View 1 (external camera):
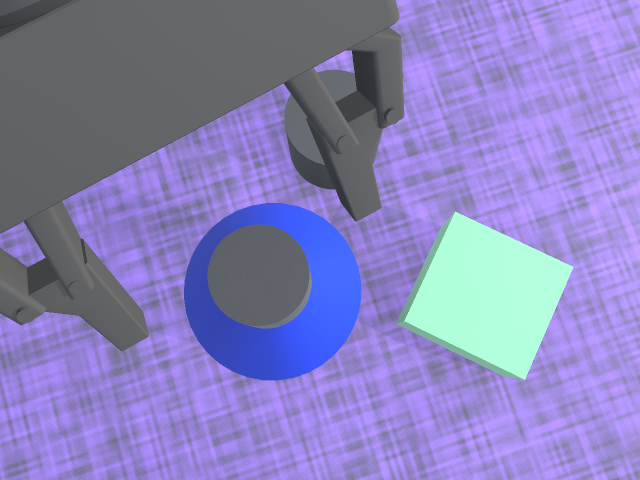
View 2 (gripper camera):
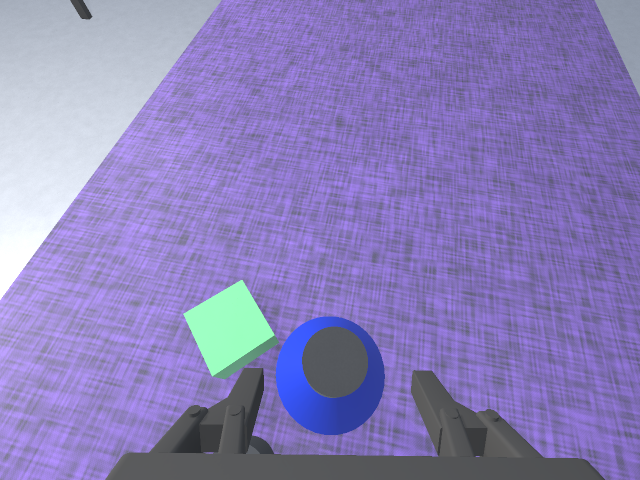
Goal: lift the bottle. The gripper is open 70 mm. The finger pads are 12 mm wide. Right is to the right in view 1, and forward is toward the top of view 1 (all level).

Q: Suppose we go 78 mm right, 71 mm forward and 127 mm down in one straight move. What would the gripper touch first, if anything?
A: The bottle
